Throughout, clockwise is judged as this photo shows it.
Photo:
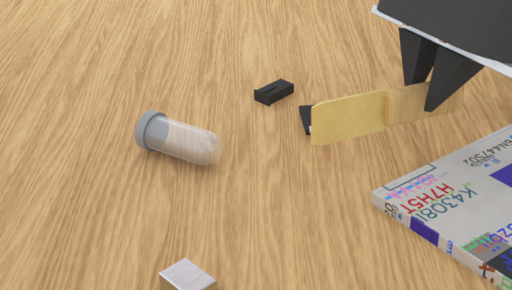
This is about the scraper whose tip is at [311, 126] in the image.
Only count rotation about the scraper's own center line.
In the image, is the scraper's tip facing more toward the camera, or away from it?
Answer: Toward
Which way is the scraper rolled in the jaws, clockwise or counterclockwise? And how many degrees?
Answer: Counterclockwise, 6°
